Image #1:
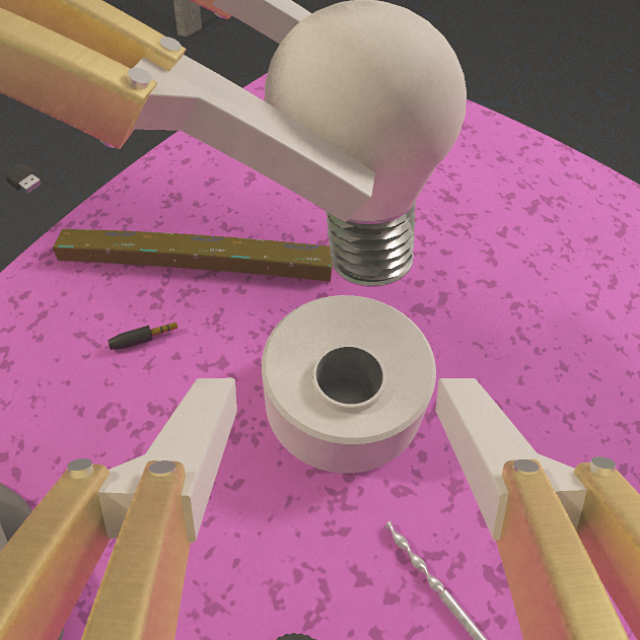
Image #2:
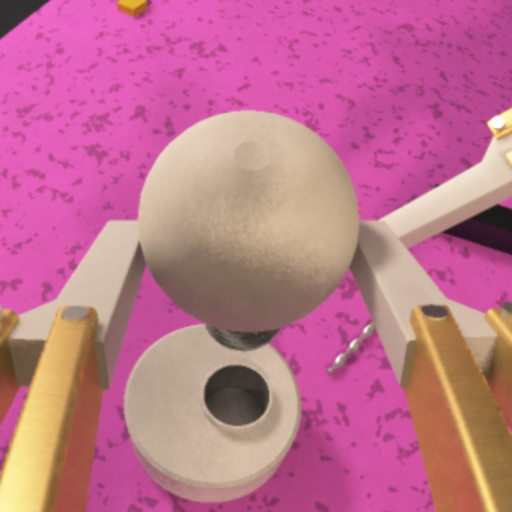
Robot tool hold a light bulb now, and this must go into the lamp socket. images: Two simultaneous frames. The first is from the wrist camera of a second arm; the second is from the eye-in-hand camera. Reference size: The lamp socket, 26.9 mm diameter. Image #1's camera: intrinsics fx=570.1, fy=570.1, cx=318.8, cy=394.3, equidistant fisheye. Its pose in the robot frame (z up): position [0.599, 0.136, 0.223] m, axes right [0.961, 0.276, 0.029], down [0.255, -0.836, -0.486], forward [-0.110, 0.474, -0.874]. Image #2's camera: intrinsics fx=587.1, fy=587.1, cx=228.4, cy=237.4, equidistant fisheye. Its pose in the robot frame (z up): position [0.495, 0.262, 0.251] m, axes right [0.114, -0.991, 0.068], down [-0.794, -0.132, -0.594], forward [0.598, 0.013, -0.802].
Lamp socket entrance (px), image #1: [349, 374]
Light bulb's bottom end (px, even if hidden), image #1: [372, 260]
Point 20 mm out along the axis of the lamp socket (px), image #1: [353, 346]
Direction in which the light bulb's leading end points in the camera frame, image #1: [0.09, 0.56, 0.82]
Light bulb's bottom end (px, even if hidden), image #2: [243, 313]
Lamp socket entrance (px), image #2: [236, 394]
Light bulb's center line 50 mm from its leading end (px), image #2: [247, 234]
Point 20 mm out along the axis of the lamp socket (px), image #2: [241, 375]
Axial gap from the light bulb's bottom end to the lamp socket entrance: 64.1 mm
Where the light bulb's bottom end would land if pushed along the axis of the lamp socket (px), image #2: [228, 390]
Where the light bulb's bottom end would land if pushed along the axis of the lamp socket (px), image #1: [355, 368]

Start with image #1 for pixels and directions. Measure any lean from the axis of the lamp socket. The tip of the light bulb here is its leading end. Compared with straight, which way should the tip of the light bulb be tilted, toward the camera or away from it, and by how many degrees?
Away from the camera, 4°

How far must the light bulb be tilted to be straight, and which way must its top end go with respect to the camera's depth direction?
4 degrees, top end toward the camera

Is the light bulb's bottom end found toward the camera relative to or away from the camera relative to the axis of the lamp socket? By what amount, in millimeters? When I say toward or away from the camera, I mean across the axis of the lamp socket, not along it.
Away, 3.2 mm

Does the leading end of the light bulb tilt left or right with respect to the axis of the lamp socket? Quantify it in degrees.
Right, 8°
